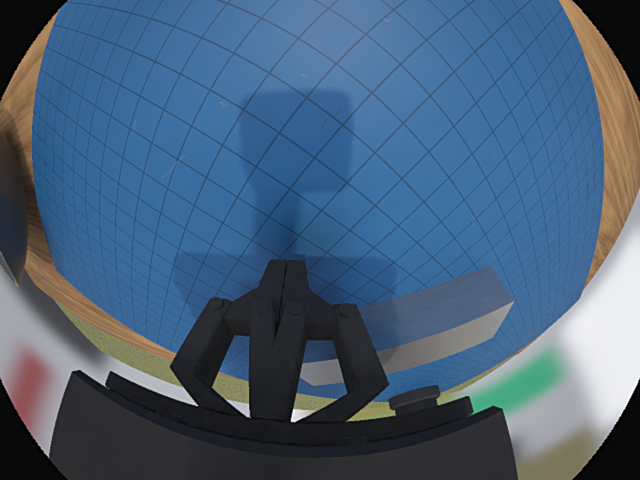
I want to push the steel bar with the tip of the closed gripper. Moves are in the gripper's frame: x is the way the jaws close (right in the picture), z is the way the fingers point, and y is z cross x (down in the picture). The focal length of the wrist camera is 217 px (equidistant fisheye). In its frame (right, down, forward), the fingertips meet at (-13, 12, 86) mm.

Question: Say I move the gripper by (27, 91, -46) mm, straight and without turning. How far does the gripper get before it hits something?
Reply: About 40 mm

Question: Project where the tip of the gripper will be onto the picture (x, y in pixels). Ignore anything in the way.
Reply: (339, 419)
